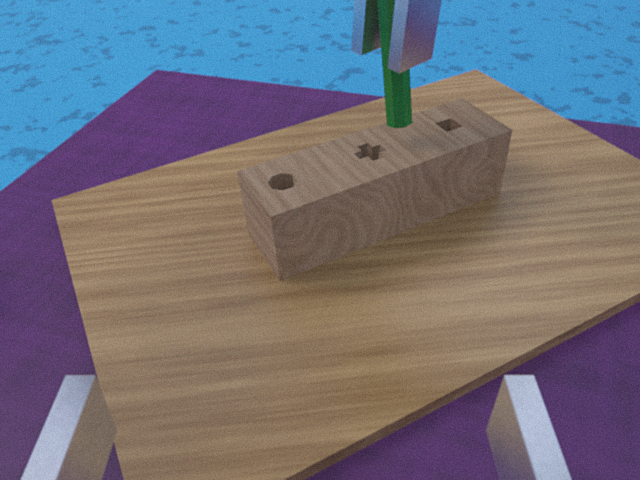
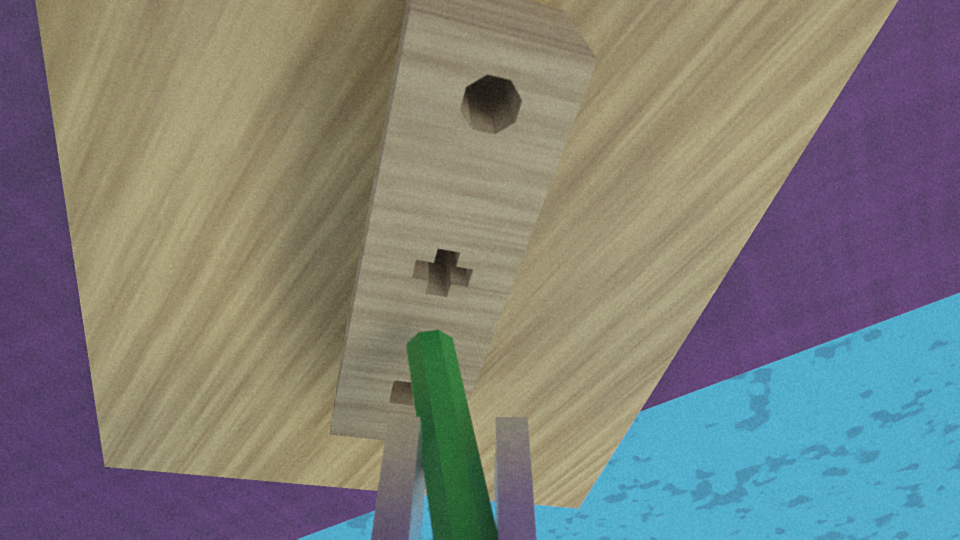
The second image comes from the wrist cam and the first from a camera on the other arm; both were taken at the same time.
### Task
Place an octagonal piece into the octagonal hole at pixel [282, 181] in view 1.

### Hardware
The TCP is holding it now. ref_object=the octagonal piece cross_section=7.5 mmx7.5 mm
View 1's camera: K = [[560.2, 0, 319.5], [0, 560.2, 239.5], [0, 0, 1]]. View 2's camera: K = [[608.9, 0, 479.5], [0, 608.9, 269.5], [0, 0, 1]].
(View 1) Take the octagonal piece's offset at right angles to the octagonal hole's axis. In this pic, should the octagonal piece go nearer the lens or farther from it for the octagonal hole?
Nearer

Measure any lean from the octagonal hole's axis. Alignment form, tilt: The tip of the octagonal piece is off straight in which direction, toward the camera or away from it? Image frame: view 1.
The tip is off straight by 5° toward the camera.

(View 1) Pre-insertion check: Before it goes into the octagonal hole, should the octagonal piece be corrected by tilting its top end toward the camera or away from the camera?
Its top end should be tilted 5° toward the camera.

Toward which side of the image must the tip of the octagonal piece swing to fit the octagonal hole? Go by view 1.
Left

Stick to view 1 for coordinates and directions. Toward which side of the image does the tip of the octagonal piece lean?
Right

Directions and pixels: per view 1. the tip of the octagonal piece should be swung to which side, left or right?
left

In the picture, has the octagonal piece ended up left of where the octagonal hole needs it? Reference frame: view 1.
No

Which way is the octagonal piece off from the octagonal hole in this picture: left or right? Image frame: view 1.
right

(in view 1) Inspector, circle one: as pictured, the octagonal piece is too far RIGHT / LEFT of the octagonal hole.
Right
